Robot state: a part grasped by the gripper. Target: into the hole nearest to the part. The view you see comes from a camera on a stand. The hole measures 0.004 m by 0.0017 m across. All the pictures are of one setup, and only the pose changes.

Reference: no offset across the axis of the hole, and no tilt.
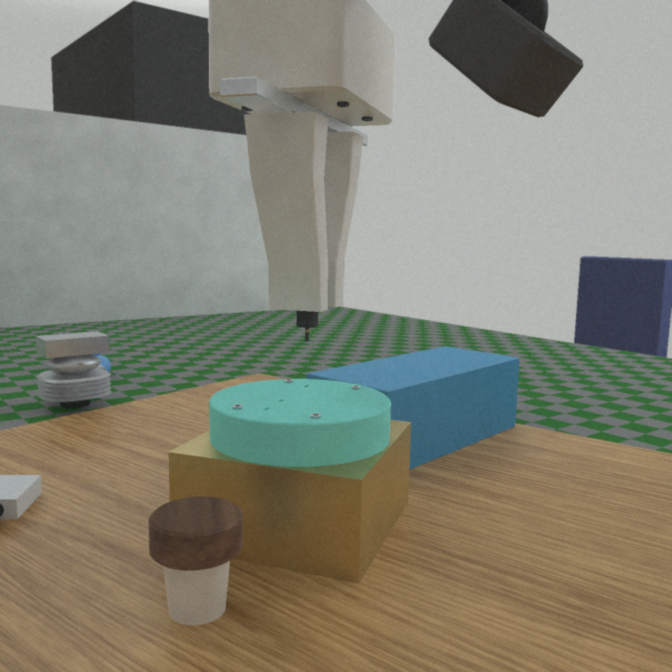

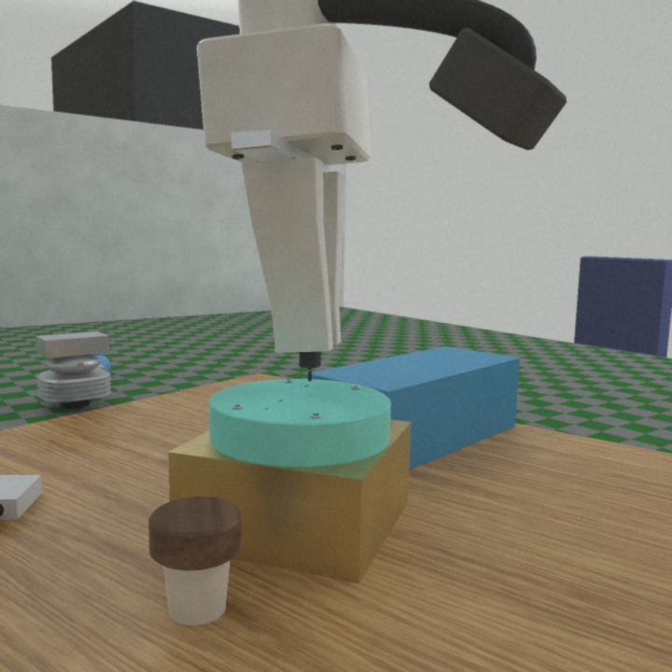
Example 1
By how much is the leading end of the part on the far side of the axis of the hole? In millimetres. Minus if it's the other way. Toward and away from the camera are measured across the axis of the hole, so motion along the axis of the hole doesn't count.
-1
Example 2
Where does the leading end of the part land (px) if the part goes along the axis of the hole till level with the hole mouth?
(309, 386)

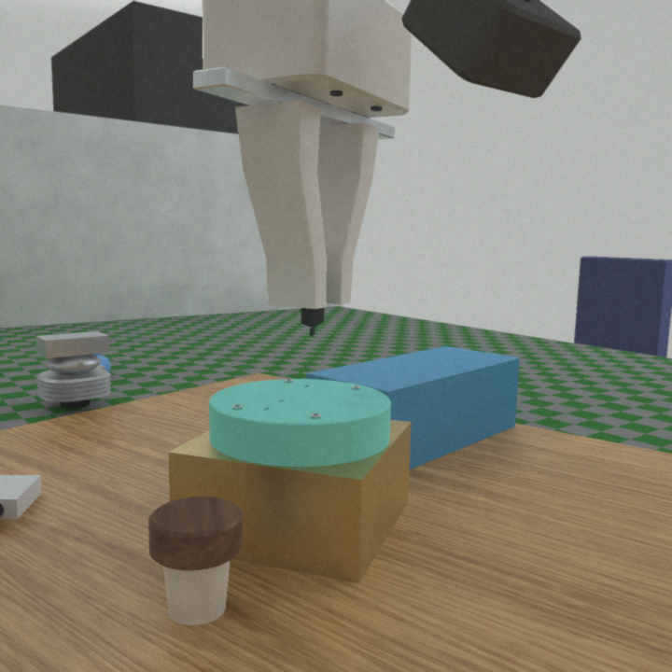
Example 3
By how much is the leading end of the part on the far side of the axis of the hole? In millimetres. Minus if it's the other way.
-1
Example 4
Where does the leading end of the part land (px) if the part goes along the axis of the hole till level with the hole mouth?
(311, 386)

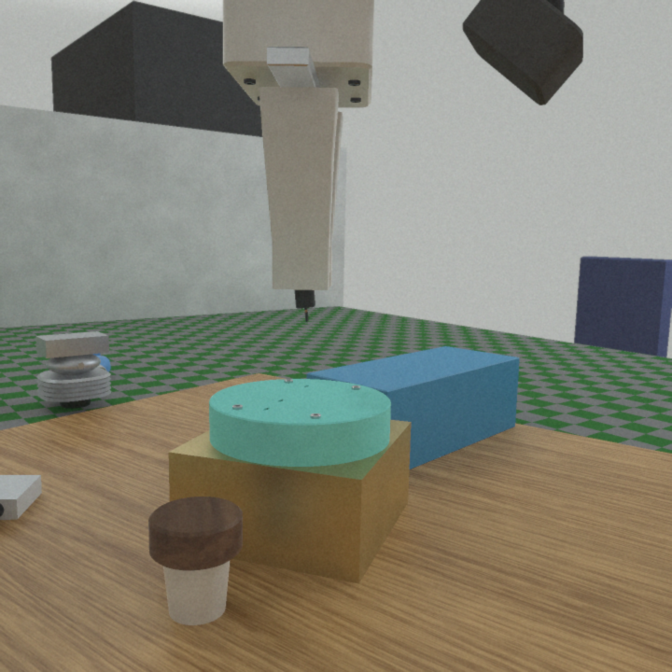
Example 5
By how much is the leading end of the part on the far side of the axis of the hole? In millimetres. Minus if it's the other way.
0
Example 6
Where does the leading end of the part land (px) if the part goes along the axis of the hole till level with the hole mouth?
(306, 386)

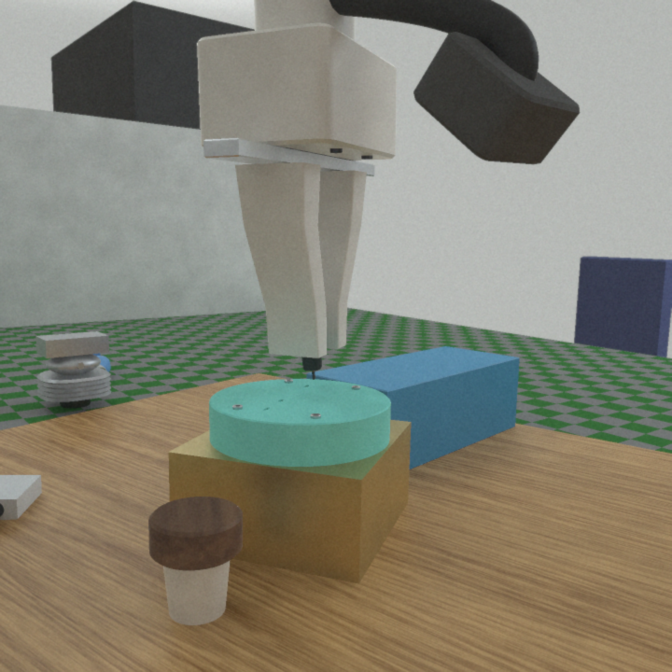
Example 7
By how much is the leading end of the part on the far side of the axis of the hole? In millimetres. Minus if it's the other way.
+2
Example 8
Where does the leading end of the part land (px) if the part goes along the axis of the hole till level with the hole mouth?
(313, 385)
